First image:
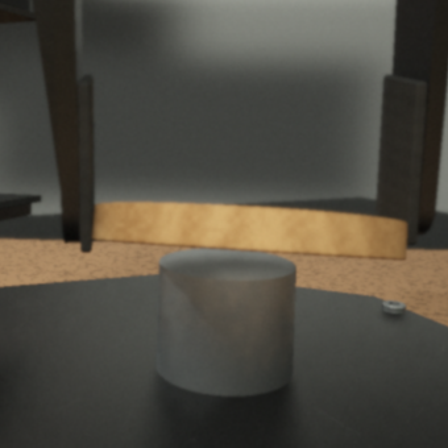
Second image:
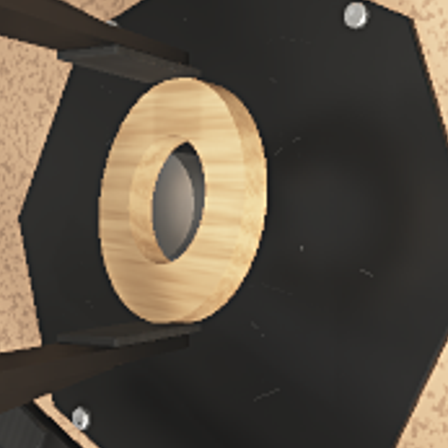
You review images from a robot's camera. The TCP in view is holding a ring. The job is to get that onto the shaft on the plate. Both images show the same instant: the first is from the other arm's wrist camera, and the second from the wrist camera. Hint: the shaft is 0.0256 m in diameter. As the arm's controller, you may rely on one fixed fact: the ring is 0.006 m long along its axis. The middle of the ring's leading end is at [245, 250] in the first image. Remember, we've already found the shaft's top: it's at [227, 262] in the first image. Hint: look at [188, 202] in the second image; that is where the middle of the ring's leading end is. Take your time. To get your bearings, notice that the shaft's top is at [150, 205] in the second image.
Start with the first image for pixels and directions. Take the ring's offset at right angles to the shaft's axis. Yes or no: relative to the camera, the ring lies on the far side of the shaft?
No

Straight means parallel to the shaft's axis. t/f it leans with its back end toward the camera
false

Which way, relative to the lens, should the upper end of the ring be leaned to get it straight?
Toward the lens

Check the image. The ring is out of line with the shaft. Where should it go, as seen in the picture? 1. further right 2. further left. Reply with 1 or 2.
2

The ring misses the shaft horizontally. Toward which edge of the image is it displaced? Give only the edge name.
right

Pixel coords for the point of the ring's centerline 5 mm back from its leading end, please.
[246, 218]

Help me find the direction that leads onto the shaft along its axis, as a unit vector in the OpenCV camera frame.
[-0.03, 1.00, 0.04]

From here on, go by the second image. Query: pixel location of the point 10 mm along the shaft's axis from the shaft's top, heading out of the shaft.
[115, 203]

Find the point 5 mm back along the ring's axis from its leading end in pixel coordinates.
[167, 199]

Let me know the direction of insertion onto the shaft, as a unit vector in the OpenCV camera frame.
[0.50, 0.03, 0.87]

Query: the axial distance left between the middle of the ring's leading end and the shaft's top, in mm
6.1

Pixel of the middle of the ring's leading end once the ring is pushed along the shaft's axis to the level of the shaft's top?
[208, 204]

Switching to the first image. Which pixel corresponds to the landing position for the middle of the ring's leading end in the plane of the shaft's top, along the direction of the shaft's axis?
[244, 287]

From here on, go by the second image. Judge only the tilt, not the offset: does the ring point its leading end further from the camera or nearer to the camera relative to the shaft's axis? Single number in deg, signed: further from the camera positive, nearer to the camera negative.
-11

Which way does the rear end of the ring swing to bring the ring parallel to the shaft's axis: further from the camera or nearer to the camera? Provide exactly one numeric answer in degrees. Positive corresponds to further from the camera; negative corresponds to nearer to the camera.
-11

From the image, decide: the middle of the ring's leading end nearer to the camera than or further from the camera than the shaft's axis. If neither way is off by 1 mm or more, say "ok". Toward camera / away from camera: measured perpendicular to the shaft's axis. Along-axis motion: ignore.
Nearer

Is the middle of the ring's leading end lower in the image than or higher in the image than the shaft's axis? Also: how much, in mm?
1.5 mm higher

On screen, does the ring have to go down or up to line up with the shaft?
Down
